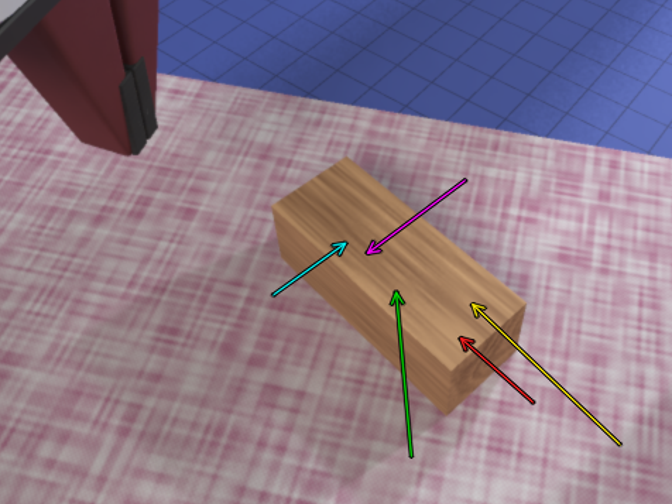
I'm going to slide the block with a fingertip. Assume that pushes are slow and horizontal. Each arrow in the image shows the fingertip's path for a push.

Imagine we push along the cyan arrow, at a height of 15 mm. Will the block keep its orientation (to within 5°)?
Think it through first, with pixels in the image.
The push goes from (273, 294) to (345, 243).
In the image, it goes mostly right.
The center of mass is at (393, 278).
The push's line passes above the center of mass.
Pushing right, above the center of mass, turns it clockwise.
Answer: No.
